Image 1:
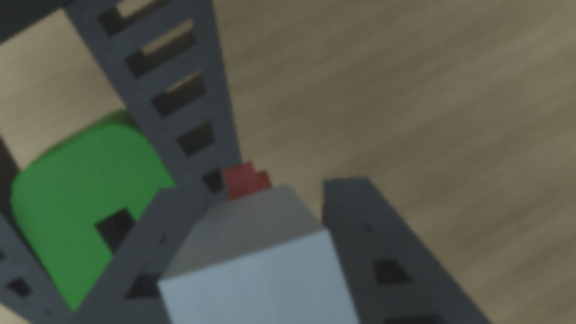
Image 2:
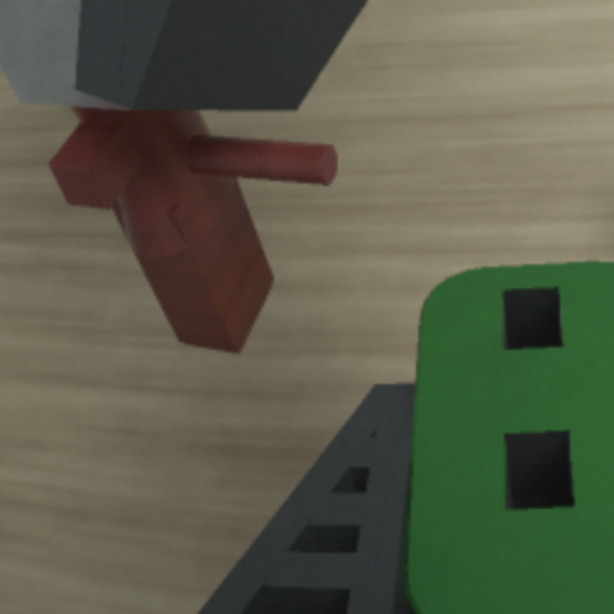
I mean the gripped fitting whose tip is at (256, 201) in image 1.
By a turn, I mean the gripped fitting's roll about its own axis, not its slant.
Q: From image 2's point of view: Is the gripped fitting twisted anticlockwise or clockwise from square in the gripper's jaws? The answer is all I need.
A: Anticlockwise
